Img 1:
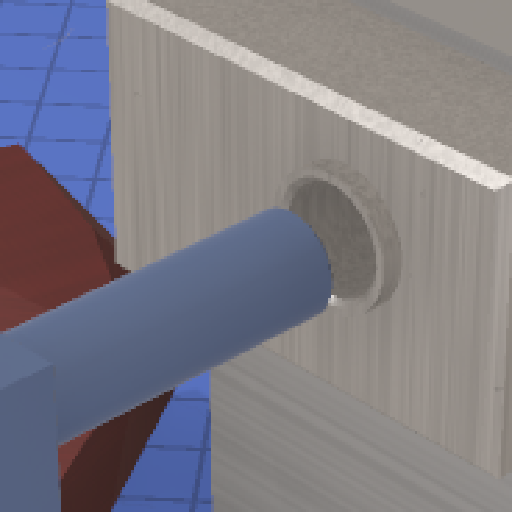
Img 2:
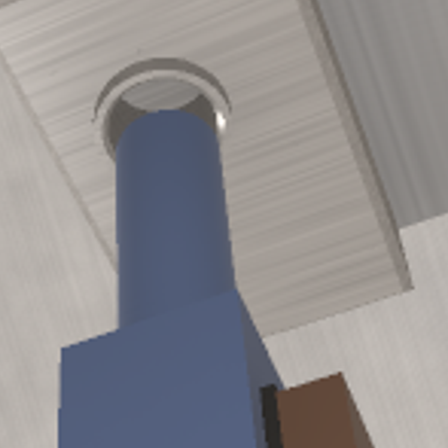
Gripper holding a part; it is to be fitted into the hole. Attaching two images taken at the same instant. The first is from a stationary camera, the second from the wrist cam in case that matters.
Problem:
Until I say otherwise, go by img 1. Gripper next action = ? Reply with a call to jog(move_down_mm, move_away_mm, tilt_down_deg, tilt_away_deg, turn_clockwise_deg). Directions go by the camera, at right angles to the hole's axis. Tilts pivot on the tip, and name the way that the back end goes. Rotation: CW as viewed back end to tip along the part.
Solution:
jog(-0.4, -0.3, 0, 0, 0)
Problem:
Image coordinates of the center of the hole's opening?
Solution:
[327, 242]
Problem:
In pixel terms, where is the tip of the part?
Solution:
[296, 260]
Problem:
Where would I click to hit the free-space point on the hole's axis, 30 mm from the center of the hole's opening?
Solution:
[162, 321]
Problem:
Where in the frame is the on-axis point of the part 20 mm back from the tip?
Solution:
[186, 313]
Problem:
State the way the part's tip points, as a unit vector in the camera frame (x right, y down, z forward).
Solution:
[0.70, -0.42, 0.58]
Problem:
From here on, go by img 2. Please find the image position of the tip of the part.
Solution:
[167, 151]
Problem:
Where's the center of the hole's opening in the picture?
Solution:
[163, 131]
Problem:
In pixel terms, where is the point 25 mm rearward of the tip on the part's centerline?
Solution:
[174, 251]
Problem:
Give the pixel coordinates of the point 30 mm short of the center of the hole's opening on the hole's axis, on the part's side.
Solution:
[170, 249]
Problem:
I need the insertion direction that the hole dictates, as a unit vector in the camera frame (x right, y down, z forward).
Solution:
[0.00, -0.69, 0.72]
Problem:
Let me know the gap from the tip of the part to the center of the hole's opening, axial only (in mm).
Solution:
5.8
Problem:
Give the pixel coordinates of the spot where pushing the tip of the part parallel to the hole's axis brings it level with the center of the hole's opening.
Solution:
[166, 131]
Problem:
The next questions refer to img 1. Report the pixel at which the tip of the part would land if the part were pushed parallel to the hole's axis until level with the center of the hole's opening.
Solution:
[327, 245]
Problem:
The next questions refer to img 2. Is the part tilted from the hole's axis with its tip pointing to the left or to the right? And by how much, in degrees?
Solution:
0°
